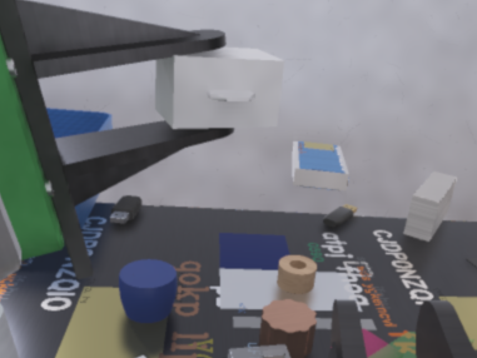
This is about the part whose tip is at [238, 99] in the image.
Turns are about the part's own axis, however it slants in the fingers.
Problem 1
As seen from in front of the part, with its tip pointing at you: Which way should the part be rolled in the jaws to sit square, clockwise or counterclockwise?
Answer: counterclockwise
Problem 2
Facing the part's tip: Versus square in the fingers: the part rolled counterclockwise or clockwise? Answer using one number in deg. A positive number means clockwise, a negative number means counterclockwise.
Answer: 10
